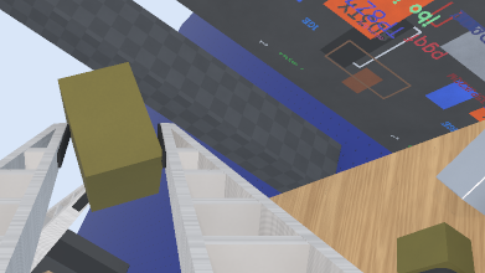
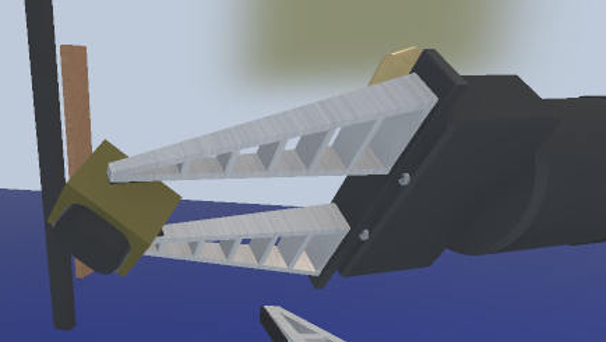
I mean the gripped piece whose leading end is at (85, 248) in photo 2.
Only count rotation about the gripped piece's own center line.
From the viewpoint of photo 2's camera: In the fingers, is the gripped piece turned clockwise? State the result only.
yes

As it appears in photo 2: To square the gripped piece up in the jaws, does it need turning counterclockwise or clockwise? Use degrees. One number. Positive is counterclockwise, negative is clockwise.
17

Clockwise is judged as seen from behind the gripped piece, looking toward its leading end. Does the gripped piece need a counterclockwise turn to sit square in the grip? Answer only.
no
